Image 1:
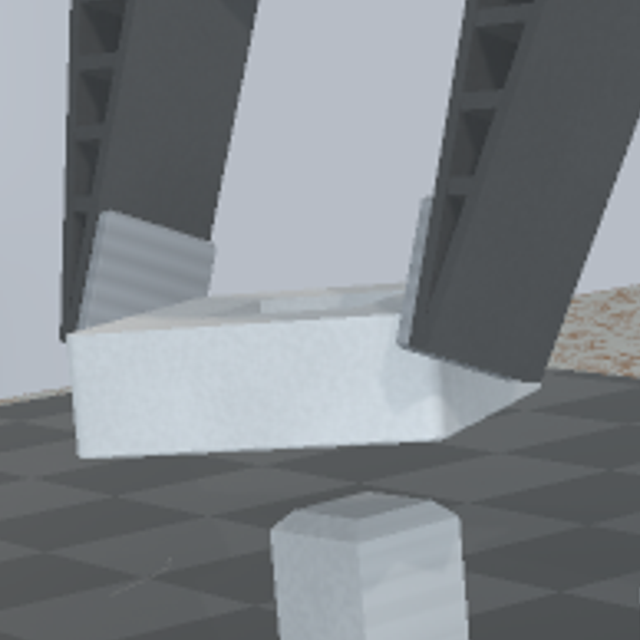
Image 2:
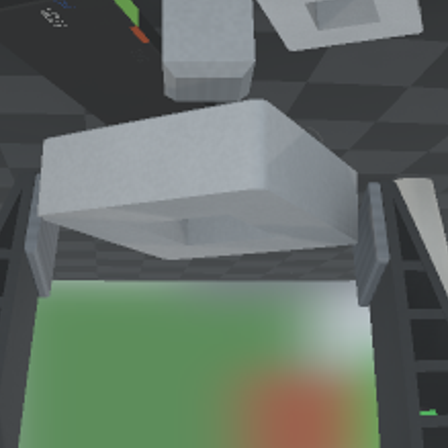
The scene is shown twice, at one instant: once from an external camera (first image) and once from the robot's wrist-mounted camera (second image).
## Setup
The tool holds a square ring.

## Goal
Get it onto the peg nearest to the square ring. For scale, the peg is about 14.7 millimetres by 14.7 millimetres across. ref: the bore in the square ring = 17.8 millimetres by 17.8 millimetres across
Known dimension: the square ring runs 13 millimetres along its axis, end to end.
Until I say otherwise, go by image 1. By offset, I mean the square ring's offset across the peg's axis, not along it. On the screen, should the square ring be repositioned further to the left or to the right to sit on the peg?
It should be repositioned further to the right.
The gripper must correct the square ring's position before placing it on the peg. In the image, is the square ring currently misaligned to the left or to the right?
To the left
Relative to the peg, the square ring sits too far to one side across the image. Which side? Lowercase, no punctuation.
left
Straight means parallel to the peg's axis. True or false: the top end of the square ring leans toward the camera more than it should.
False
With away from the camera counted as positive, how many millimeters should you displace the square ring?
3.0 mm
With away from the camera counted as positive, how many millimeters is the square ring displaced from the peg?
-3.0 mm
